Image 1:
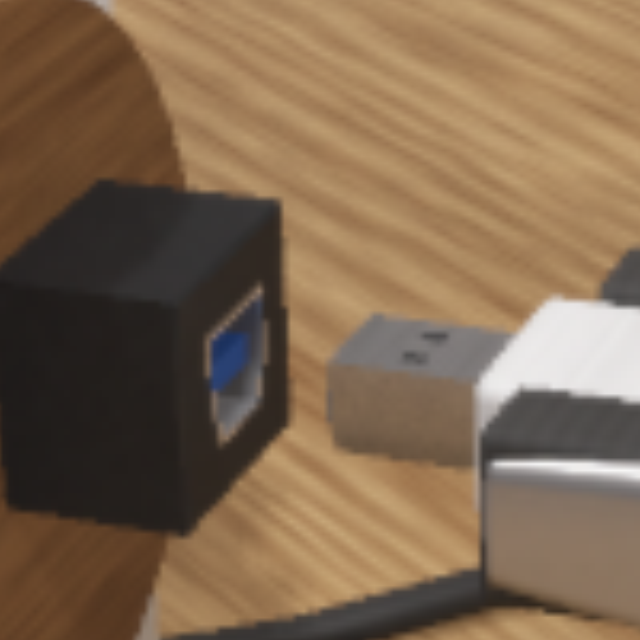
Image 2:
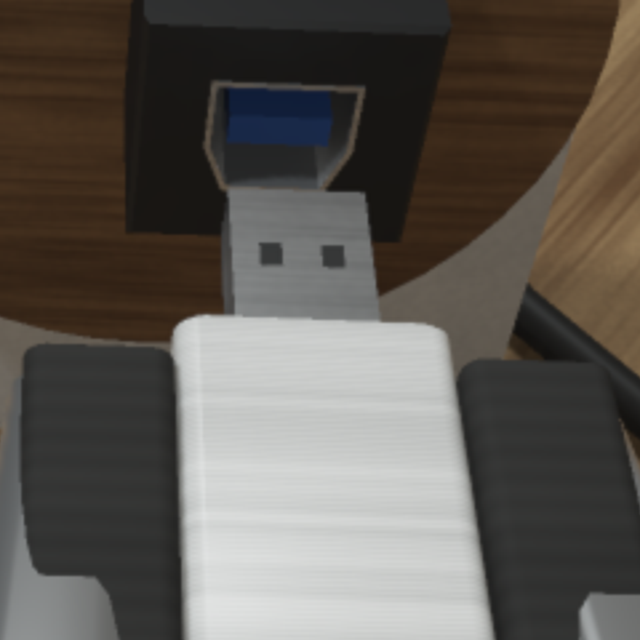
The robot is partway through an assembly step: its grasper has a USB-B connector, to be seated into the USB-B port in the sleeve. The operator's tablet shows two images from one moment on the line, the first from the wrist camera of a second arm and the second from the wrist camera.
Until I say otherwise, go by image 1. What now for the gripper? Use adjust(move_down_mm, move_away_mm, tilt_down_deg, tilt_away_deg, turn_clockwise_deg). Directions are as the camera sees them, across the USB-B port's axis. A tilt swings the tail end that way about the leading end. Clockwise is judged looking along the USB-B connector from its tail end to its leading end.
adjust(-0.2, -0.1, 0, 0, 0)
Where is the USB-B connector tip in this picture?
(347, 385)
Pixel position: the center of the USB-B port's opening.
(237, 367)
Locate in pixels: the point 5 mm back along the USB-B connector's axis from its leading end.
(415, 395)
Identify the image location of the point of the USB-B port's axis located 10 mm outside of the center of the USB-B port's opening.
(370, 385)
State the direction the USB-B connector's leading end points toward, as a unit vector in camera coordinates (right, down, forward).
[-0.89, -0.20, 0.41]
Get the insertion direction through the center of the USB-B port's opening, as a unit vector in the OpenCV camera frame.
[-0.89, -0.19, 0.41]
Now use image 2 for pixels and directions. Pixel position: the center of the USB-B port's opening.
(279, 139)
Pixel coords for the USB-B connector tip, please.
(288, 233)
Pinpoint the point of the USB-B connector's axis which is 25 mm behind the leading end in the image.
(316, 567)
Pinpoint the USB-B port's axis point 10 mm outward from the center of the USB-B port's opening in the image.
(289, 249)
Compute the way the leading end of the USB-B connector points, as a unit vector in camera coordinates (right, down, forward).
[0.02, -0.77, 0.64]
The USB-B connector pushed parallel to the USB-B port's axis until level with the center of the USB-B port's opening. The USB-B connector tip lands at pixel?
(280, 142)
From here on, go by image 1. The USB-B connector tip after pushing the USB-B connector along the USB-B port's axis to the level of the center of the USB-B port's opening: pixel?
(238, 370)
